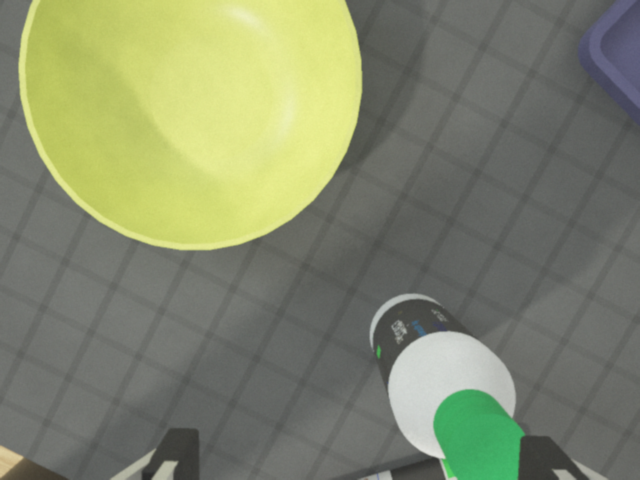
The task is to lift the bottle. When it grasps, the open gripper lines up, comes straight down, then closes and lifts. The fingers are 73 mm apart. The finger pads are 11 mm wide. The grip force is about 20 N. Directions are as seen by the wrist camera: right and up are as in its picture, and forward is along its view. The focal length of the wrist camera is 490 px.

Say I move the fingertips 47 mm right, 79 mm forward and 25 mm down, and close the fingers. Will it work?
Yes.

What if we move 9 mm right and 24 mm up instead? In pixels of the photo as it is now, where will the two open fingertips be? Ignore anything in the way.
[237, 350] and [555, 357]

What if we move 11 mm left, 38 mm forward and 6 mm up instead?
[194, 380] and [432, 386]

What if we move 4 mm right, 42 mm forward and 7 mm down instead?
[245, 419] and [476, 424]

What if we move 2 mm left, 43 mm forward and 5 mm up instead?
[225, 381] and [455, 386]

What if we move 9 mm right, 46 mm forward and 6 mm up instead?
[261, 374] and [487, 379]

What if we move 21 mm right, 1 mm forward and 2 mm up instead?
[290, 443] and [603, 450]
